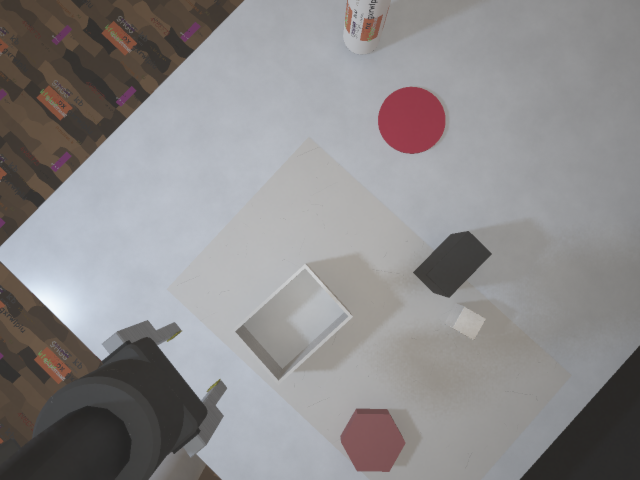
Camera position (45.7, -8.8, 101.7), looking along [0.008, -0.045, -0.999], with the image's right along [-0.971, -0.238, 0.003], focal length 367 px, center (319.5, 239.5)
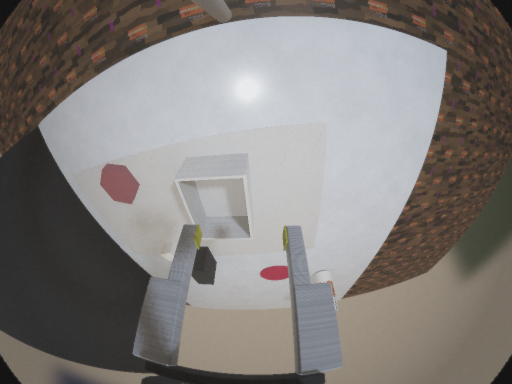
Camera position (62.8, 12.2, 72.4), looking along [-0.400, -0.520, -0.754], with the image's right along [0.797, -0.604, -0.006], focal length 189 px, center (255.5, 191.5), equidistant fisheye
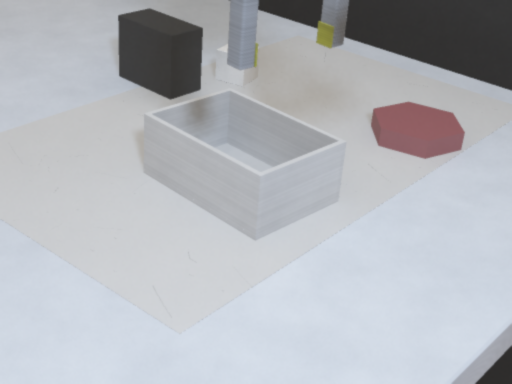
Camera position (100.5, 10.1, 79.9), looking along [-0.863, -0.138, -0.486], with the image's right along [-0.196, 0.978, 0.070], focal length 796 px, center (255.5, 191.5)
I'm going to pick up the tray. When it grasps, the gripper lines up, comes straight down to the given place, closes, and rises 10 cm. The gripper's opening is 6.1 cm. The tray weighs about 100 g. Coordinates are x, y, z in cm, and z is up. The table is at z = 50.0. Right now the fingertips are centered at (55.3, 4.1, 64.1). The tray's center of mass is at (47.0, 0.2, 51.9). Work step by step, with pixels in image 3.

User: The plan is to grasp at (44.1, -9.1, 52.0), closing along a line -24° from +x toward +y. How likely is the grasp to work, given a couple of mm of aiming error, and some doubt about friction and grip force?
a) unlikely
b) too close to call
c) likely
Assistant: Open fingertips: (110, 143) and (161, 119)
Their height above the table: 2.0 cm
Way in: clear.
Between the pads: nothing. They close 2.1 cm to the side of it.
Answer: a
